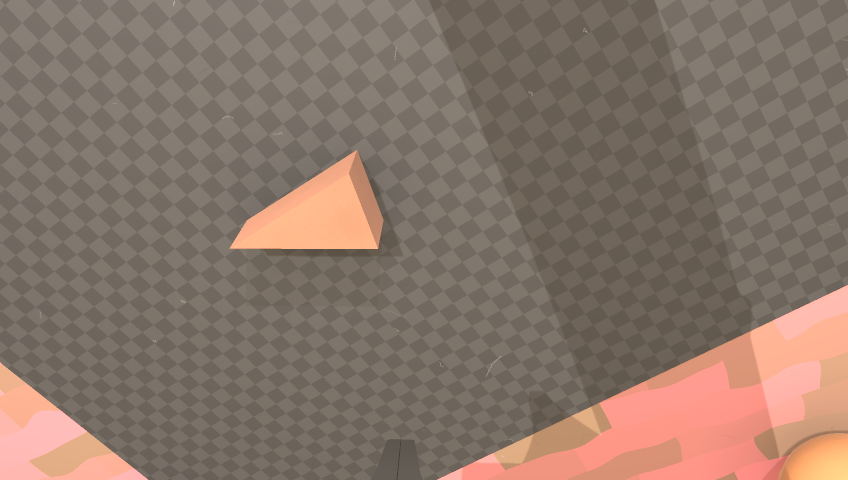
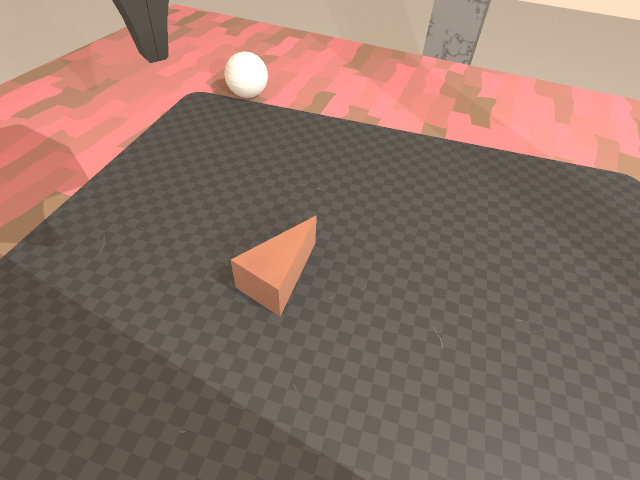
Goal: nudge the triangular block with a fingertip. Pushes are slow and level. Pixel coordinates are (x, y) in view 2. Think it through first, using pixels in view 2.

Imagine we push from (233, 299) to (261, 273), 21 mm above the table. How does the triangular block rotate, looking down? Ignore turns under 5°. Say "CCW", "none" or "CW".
Center of mass: (277, 267)
The line of the push goes through the center of mass.
That leaves almost no lever to turn it.
Answer: none
